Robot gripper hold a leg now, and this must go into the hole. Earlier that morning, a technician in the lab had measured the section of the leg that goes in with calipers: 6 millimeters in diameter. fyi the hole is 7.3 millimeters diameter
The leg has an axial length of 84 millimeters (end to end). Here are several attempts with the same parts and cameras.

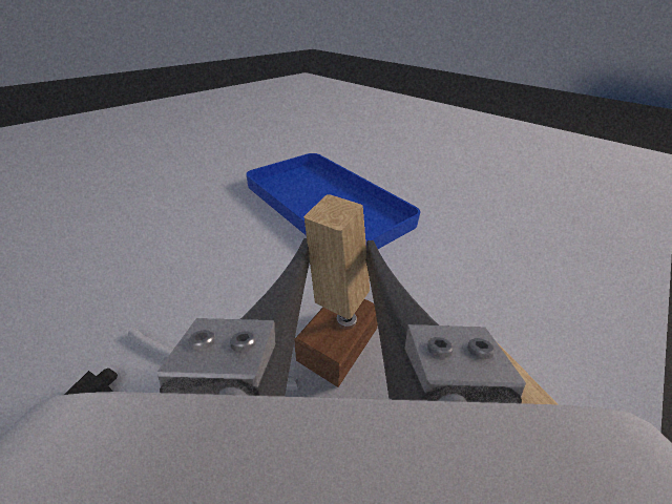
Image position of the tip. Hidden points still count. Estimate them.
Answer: [344, 316]
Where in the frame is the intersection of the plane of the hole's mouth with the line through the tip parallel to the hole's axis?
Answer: [344, 317]

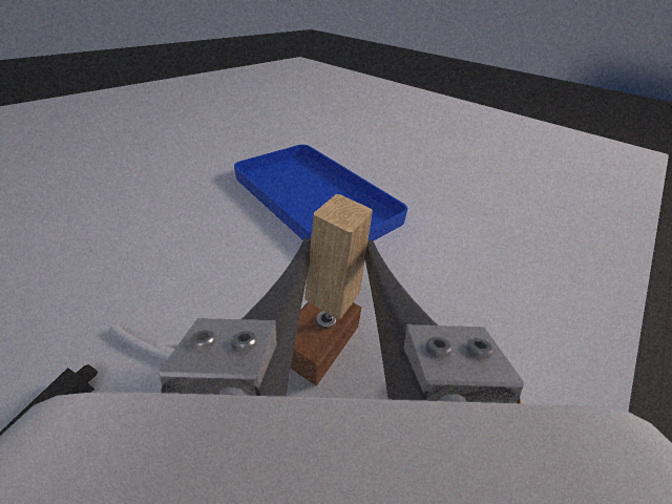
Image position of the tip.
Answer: [330, 315]
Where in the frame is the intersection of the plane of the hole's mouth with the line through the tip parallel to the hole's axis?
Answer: [329, 318]
